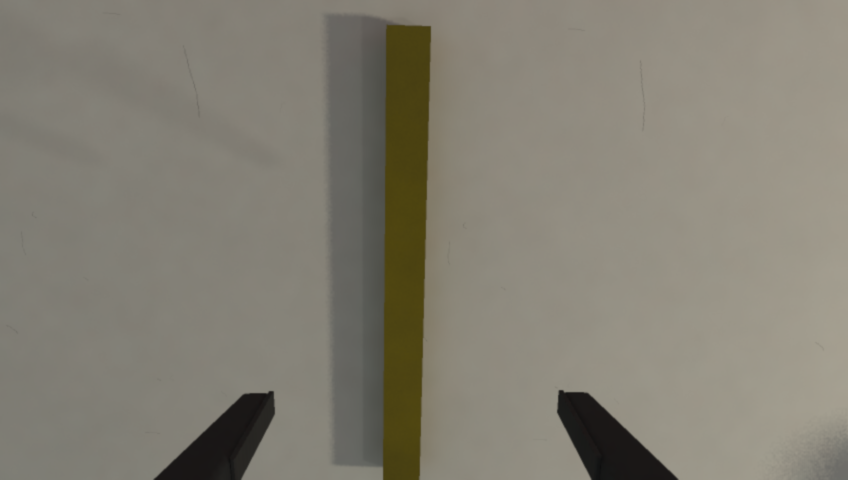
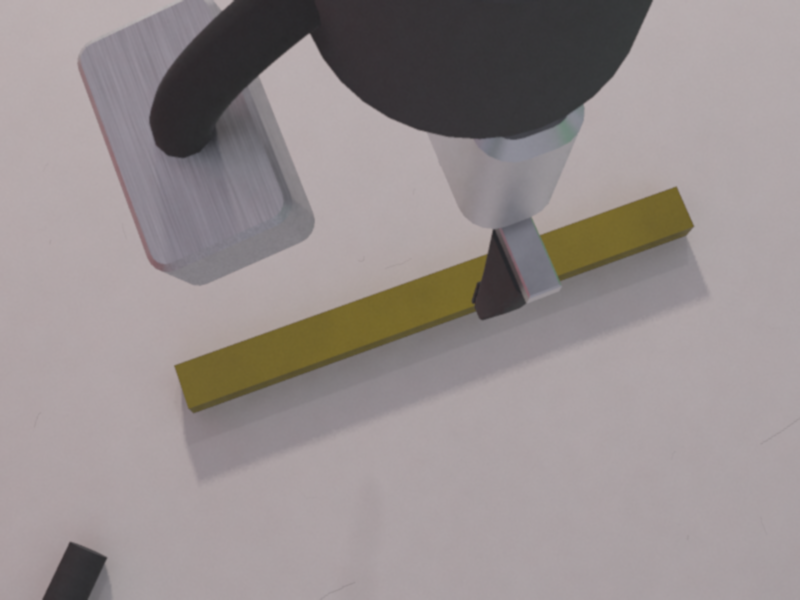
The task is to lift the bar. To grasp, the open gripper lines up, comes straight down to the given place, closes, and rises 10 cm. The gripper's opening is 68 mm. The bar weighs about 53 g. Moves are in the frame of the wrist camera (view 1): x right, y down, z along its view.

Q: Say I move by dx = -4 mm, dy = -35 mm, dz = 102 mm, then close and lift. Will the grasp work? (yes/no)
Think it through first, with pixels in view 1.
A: Open fingertips: [335, 249] and [485, 249]
Their height above the table: 17 mm
Way in: clear.
Between the pads: nothing. They close 3 mm short of it.
Answer: no

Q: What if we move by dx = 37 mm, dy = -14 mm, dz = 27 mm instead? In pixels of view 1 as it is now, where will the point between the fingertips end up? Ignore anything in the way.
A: [543, 322]

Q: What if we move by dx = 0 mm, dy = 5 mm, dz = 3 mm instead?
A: [416, 417]

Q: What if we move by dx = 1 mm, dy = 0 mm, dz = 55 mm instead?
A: [422, 349]

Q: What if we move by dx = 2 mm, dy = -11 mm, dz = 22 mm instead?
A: [425, 335]

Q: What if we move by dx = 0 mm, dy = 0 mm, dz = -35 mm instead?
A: [413, 472]
